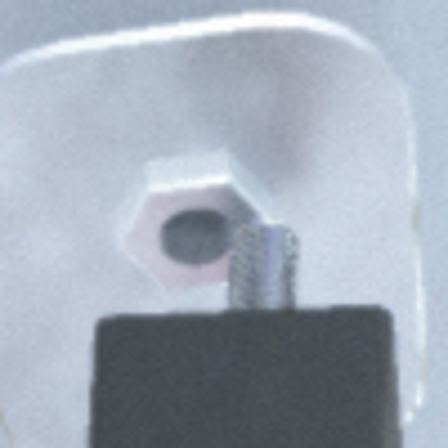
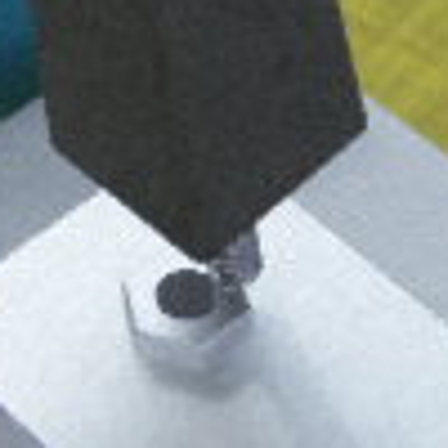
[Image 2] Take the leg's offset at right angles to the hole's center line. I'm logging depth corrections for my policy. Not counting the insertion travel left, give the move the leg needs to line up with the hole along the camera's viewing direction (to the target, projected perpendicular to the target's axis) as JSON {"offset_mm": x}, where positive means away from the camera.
{"offset_mm": -3}

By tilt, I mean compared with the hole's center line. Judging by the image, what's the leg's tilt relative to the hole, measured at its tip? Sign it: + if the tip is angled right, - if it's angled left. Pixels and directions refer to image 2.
7.0°

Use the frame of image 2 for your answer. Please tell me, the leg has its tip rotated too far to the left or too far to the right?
Too far to the right.

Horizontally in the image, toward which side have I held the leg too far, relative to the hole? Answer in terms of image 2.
The right.

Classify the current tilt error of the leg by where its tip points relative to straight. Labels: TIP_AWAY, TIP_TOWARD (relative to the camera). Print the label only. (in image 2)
TIP_AWAY
